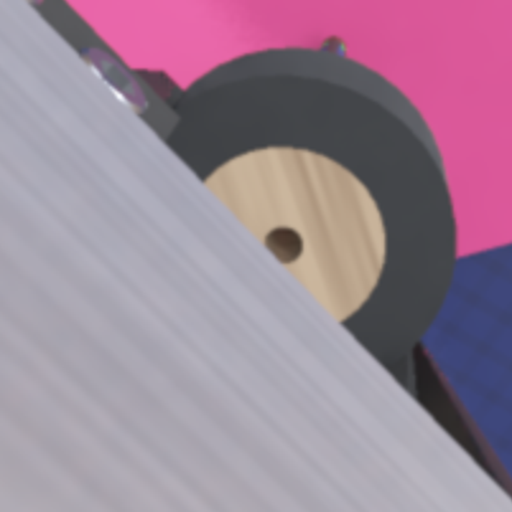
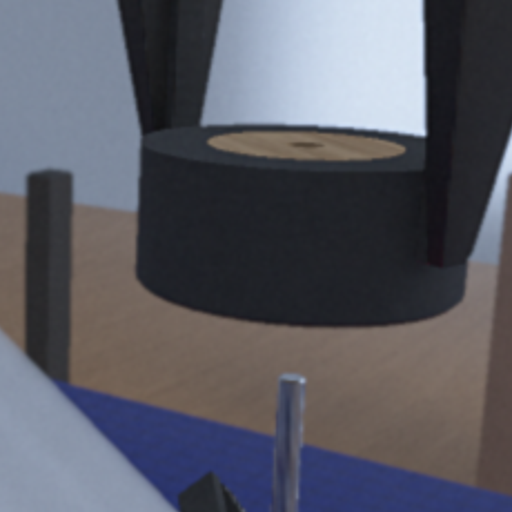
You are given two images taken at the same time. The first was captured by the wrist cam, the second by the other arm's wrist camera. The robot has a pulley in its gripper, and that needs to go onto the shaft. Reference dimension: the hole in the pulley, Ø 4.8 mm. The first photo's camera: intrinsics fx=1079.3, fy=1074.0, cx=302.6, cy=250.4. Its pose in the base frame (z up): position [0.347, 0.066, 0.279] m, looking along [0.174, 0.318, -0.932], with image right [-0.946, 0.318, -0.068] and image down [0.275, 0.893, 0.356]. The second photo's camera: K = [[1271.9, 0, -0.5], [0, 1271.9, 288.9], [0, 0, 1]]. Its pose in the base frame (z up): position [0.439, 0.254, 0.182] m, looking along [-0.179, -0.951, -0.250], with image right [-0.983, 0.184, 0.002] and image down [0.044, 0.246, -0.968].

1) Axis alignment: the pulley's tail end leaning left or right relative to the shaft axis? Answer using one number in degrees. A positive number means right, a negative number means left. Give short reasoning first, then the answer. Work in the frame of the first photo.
Leading end at (293, 197)
10 mm back along its center line: (288, 222)
If it were straight, that would be at (287, 222)
The difference has a component of 0.7 px right
At about 7.94 px/mm, that's 0.7 / 7.94 = 0.1 mm
Its tail end leans asin(0.1 / 10) = 1° that way, so its leading end points left
=> 1

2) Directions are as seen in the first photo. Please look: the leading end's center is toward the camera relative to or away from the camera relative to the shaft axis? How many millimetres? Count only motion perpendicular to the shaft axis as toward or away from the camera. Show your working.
The first photo: leading end at (293, 197), shaft at (300, 192)
The second photo: leading end at (295, 285), shaft at (292, 377)
Let g be the gap along the axis, d the offset away from the first photo's camera, and s the offset to the right in the first photo
s ≈ -0.7 mm
In the first photo it looks 1.0 mm out along the axis: 0.31 g + 0.95 d + 0.01 s = 1.0
In the second photo it looks 11.8 mm out along the axis: 0.95 g - 0.31 d - 0.04 s = 11.8
Solving: g = 11.5 mm, d = -2.7 mm
=> 2.7 mm toward
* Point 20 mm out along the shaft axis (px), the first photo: (289, 239)
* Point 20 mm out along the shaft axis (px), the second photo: (301, 224)
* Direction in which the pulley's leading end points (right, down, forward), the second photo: [-0.01, 0.97, 0.25]
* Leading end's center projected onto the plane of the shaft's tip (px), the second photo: (289, 370)
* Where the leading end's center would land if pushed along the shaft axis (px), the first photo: (299, 173)

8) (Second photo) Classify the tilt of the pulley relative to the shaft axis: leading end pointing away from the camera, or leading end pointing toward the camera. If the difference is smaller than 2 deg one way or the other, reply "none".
none
